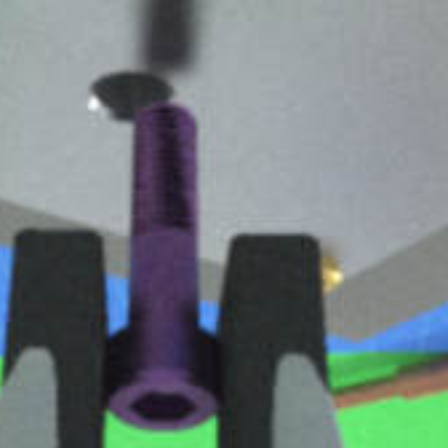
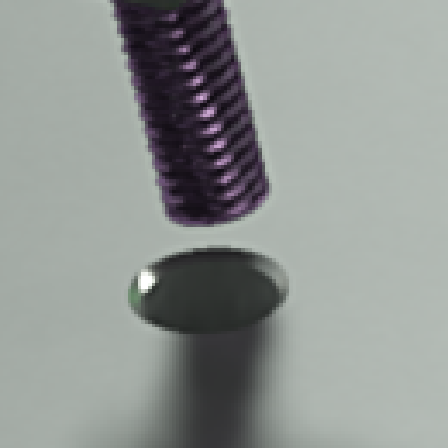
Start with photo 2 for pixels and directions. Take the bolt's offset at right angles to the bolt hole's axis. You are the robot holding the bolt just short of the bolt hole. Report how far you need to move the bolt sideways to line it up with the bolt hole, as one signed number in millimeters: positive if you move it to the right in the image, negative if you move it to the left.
-0.9 mm

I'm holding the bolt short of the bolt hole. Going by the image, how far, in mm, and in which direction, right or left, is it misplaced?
0.9 mm, right

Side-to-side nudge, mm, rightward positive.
-0.9 mm

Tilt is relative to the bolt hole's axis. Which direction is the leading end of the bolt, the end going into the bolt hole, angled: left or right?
right

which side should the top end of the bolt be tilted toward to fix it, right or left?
right

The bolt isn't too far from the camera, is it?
Yes, it is.

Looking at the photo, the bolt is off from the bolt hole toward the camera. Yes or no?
No

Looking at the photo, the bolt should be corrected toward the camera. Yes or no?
Yes

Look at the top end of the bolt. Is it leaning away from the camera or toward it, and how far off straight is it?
Away from the camera, 6.3 degrees

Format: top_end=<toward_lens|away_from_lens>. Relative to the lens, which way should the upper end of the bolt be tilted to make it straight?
top_end=toward_lens
